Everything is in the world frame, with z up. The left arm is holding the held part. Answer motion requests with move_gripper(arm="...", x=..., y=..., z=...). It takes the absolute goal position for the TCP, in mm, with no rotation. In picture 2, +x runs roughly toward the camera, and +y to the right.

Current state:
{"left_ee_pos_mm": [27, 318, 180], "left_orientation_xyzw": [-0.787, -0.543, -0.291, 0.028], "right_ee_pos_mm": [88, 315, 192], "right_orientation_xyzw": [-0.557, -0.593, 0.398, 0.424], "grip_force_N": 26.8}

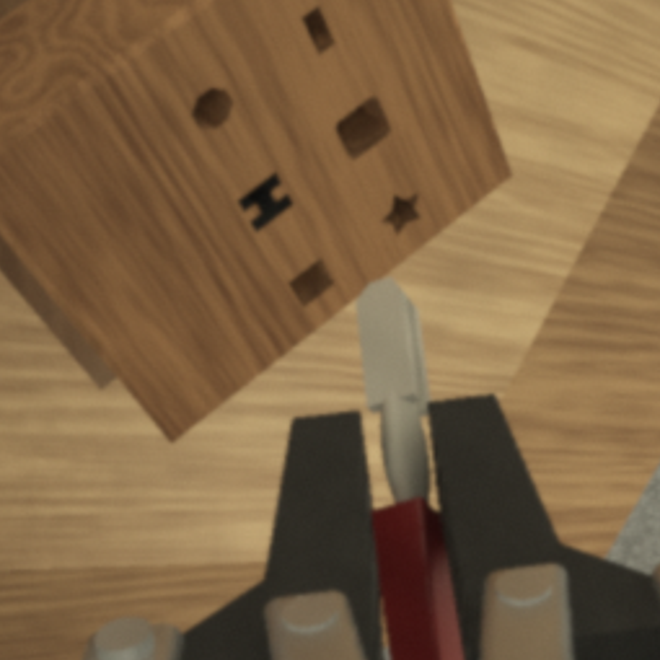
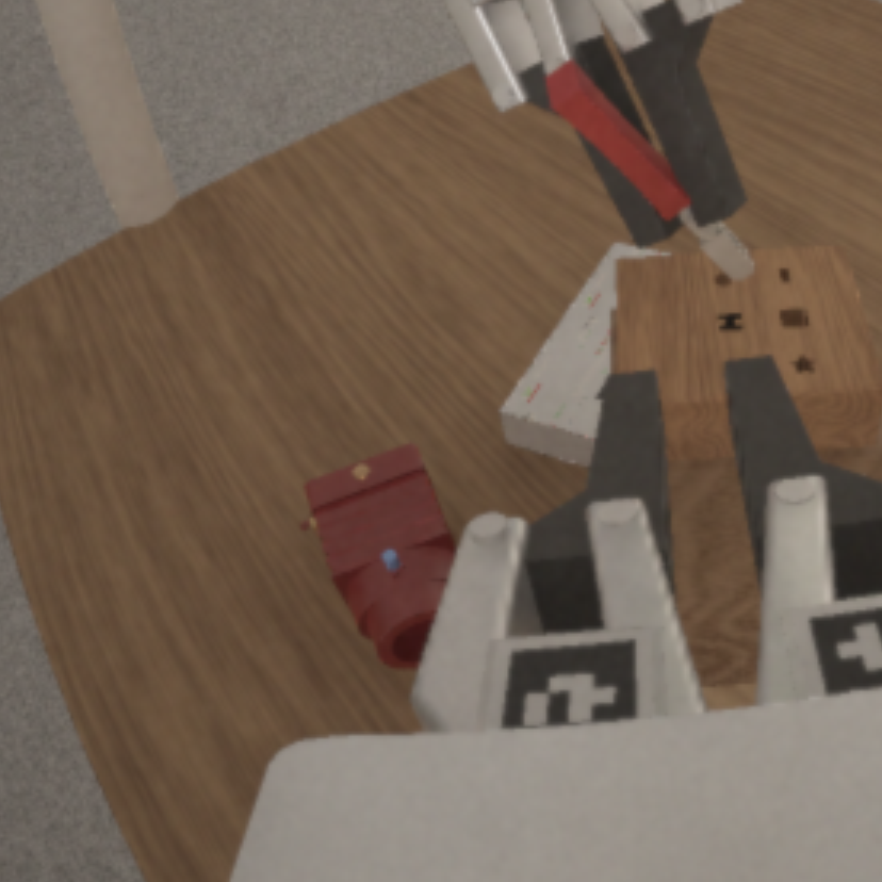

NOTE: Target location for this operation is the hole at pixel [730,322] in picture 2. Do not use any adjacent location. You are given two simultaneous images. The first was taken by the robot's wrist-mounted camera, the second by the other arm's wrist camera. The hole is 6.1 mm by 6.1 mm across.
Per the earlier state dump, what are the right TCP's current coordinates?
[88, 315, 192]
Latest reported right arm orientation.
[-0.557, -0.593, 0.398, 0.424]
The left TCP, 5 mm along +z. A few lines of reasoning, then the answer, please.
Now at [27, 318, 180]
Move by [0, 0, 5]
x: 27 + 0 = 27
y: 318 + 0 = 318
z: 180 + 5 = 185
Answer: move_gripper(arm="left", x=27, y=318, z=185)
